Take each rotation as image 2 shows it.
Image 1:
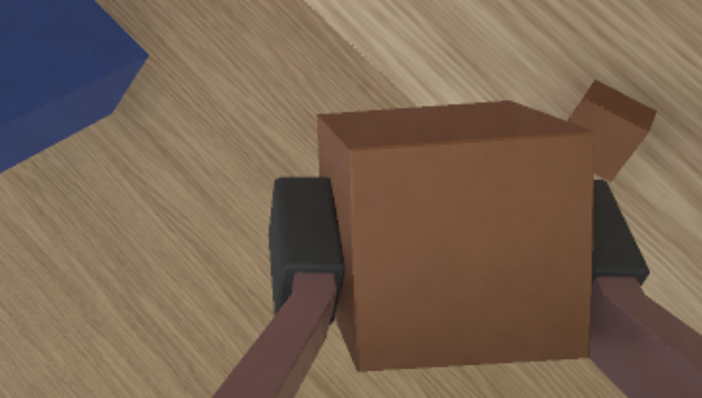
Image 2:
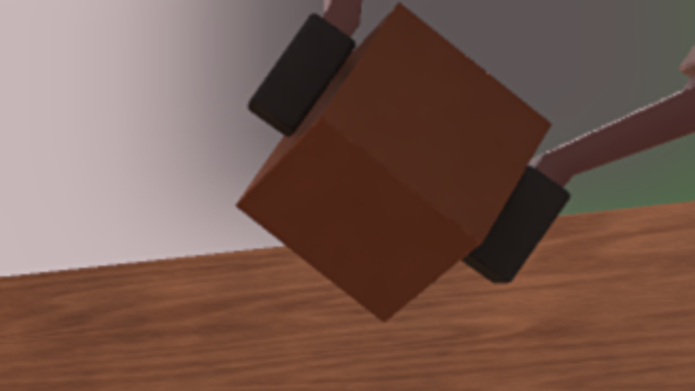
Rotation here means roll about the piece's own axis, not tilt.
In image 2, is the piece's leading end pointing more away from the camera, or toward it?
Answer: toward

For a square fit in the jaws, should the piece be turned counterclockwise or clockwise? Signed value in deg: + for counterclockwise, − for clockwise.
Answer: 5

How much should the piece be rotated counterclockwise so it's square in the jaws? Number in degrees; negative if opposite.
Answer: 5

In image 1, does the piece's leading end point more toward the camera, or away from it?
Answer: away
